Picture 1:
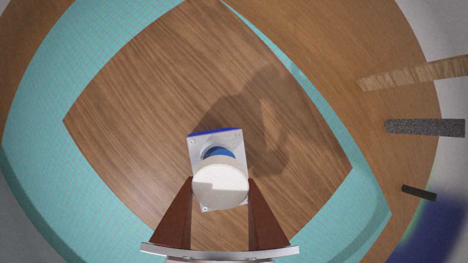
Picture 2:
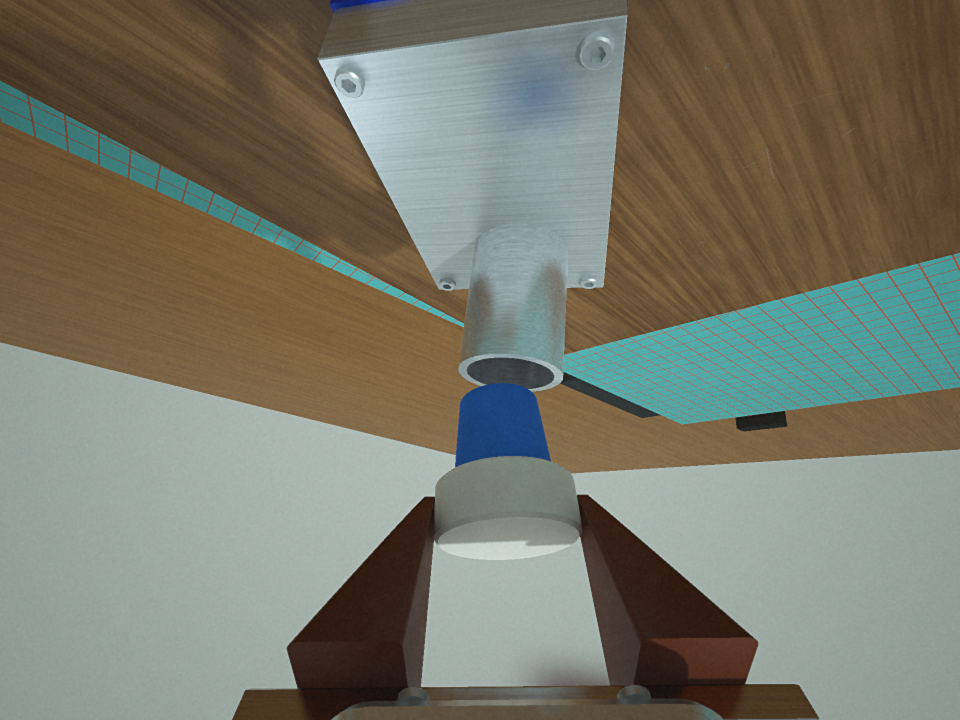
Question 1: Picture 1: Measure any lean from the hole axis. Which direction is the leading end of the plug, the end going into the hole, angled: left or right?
right

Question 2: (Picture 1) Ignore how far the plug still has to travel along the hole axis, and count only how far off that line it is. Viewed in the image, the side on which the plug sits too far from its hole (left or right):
Right

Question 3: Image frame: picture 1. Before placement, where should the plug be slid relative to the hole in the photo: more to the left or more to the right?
It should be slid more to the left.

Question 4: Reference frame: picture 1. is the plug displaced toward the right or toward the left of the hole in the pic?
toward the right

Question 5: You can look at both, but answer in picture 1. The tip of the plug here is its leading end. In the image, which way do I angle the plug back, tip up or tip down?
Tip down

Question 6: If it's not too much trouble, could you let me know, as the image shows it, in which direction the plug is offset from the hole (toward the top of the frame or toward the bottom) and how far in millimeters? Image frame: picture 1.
Toward the top of the frame, 1.5 mm

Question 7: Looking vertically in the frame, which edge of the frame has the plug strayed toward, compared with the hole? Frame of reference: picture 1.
The top edge

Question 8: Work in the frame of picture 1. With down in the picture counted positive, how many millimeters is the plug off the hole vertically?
-1.5 mm
